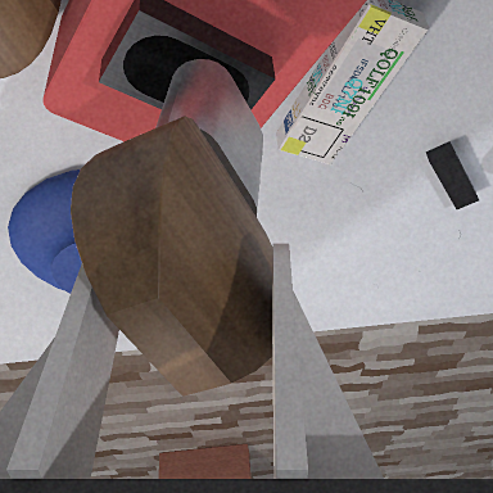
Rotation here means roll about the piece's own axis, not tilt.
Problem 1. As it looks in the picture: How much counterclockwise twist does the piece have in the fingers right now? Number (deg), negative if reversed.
26

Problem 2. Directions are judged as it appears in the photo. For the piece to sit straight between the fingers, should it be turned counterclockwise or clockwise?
clockwise
